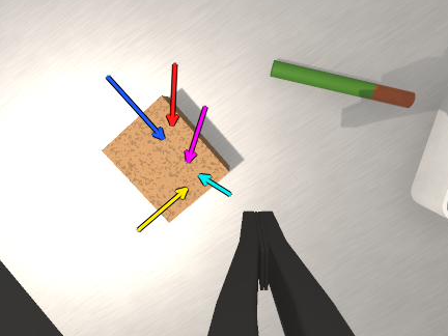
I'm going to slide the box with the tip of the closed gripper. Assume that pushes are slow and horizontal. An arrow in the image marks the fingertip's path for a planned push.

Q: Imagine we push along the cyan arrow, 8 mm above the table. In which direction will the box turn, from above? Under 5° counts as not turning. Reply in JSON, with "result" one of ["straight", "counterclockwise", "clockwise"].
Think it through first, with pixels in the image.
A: The push goes from (229, 194) to (200, 176).
In the image, it goes mostly left.
The center of mass is at (168, 158).
The push's line passes through the center of mass.
Pushing left, through the center of mass, slides it with almost no turn.
Answer: {"result": "straight"}
